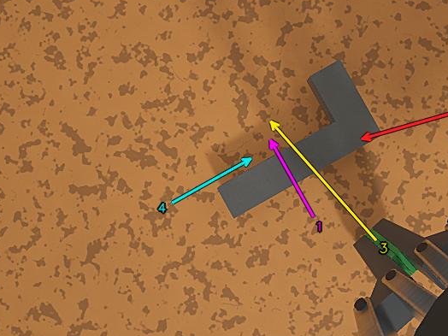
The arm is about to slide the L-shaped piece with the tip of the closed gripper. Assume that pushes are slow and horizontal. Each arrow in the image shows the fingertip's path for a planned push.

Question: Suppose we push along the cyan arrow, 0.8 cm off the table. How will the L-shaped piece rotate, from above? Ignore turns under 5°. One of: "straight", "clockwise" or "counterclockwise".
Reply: straight
